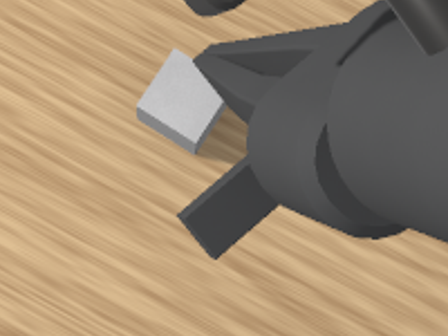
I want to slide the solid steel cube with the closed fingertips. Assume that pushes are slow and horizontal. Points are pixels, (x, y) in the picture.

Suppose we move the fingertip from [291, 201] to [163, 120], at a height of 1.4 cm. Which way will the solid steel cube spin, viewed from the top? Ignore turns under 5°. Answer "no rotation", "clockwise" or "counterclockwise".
clockwise

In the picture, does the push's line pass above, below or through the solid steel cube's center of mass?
Below it

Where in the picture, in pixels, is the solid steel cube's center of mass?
[184, 102]

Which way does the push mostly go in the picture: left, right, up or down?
left
